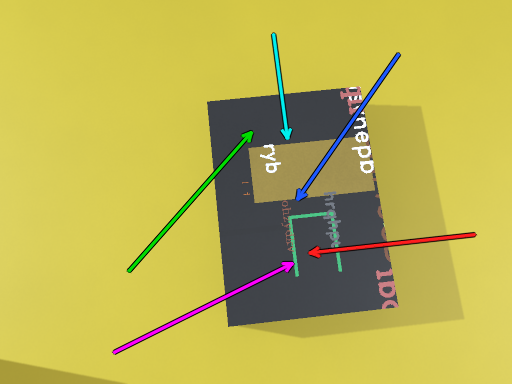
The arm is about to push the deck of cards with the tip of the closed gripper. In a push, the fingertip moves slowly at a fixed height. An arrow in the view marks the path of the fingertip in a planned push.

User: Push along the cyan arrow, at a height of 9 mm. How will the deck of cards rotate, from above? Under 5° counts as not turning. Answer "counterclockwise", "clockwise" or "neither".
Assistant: neither
